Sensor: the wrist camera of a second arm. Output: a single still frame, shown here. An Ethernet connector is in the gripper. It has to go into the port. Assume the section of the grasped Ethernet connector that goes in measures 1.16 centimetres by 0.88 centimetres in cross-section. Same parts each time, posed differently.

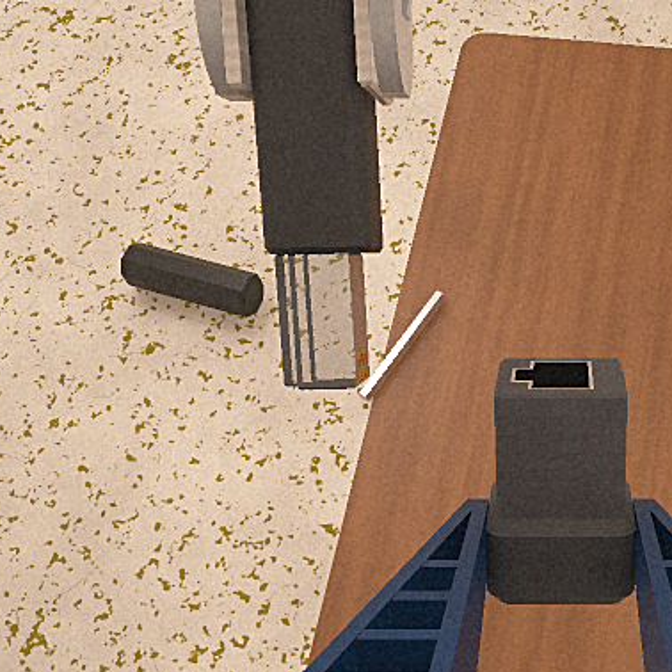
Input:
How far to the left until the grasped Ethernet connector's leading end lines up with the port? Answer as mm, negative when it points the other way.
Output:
-27.3

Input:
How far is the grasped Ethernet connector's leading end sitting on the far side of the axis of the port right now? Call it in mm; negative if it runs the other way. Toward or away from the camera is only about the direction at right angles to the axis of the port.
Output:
-5.0

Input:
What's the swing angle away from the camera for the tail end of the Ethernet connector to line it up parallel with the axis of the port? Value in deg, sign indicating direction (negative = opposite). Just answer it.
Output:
-10

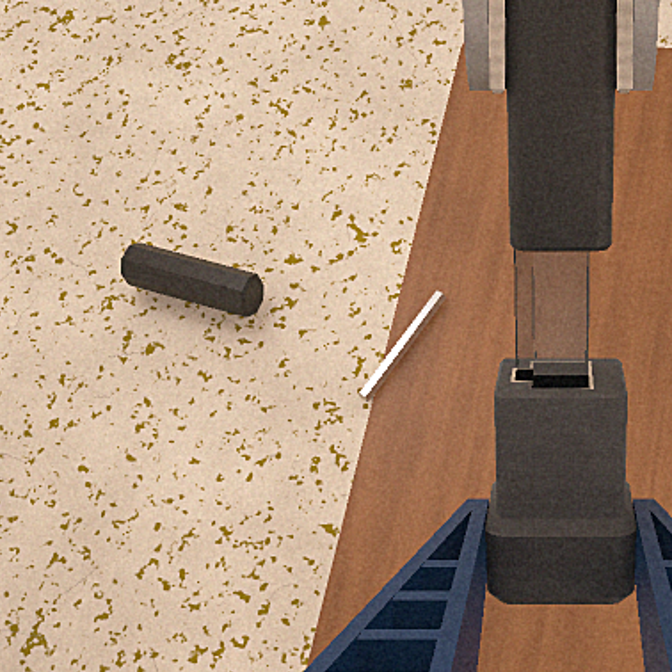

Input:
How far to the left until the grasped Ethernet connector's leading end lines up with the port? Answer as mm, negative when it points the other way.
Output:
0.0

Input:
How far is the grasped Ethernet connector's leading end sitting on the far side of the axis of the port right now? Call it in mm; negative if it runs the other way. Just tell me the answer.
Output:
0.0

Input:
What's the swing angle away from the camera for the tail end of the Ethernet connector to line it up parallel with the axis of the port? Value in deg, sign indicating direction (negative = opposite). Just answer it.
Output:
0

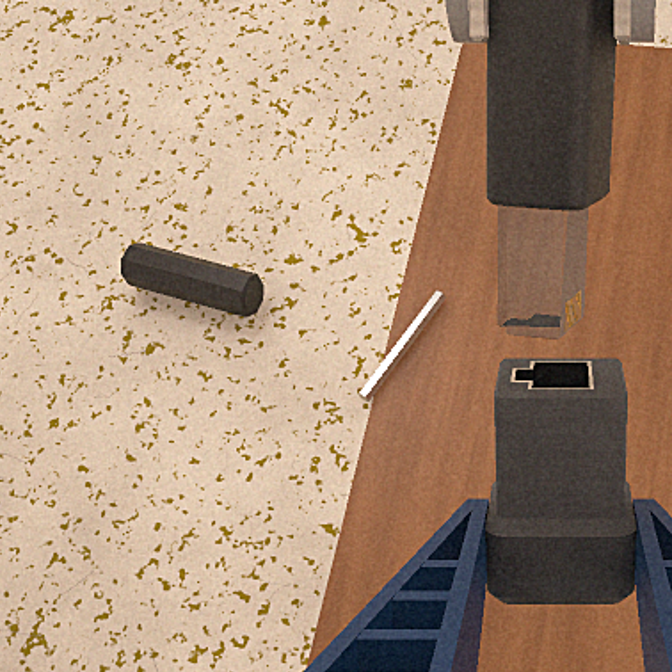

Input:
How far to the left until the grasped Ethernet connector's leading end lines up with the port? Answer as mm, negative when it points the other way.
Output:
-1.8

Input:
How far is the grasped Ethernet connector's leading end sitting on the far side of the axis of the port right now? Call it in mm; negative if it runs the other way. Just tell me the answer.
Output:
-0.6

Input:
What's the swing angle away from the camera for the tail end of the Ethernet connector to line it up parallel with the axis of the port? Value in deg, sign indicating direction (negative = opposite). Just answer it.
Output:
1

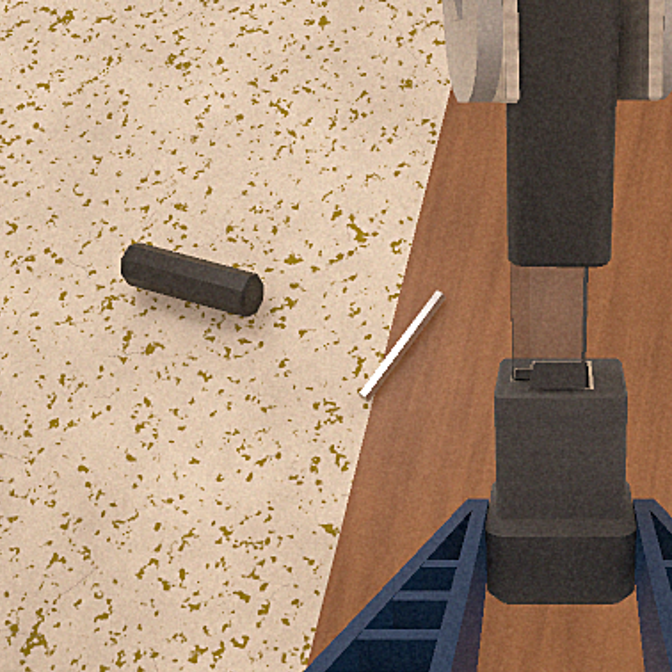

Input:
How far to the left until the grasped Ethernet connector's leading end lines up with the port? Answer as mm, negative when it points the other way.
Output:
-0.5

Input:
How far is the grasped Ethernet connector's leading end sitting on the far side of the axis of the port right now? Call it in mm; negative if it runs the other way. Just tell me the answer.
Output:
-1.4

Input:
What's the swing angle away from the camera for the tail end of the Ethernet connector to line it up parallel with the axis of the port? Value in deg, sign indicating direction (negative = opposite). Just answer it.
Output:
3

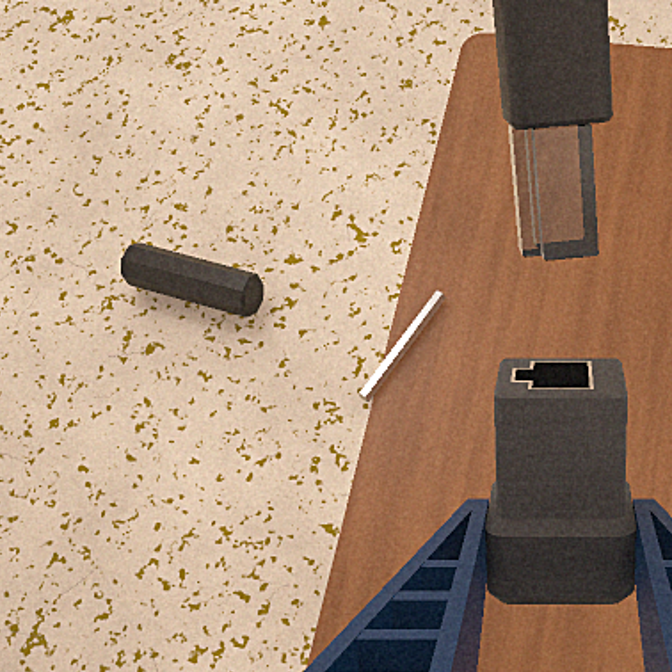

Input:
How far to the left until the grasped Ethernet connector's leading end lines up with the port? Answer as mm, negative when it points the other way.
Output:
0.5

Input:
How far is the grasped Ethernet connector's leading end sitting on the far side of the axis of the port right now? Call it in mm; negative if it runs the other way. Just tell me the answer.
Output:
4.5

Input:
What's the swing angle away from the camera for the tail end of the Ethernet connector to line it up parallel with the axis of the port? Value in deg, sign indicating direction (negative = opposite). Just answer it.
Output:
1

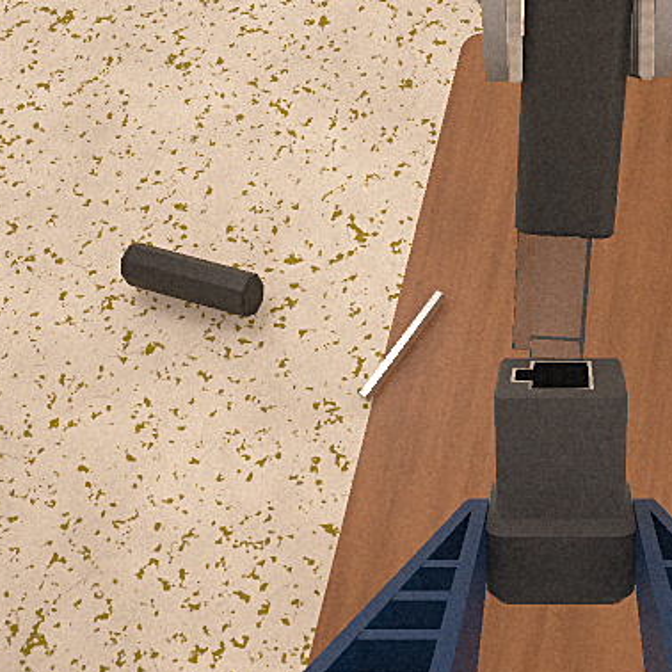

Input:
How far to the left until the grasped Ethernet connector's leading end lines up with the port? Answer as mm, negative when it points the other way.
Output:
-0.6

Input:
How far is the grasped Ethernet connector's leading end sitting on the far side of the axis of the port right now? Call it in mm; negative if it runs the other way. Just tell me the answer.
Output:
3.8

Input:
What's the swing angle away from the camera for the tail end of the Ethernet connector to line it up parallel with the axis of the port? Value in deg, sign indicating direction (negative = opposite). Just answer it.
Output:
0

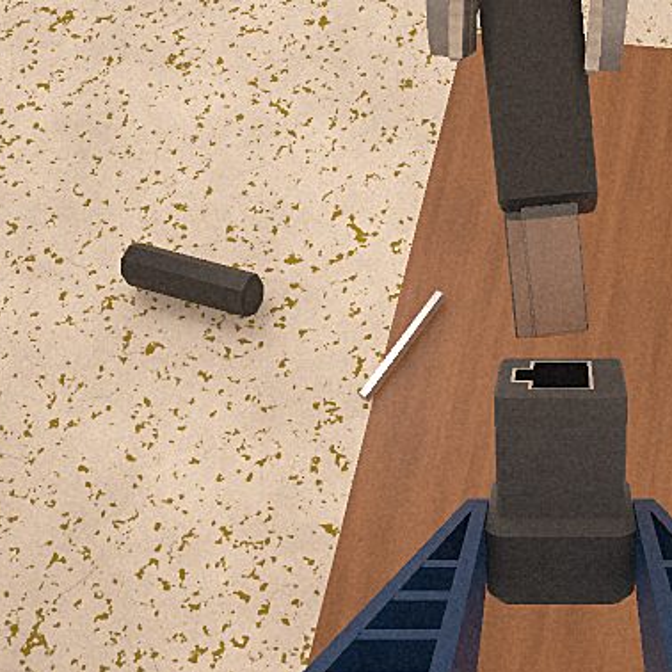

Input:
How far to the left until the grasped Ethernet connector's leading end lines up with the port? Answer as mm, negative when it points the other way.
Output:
0.1

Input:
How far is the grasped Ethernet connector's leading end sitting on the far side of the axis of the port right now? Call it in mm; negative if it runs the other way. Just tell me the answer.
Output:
0.0

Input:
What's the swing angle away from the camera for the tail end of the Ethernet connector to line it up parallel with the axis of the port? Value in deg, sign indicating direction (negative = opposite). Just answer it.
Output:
-16
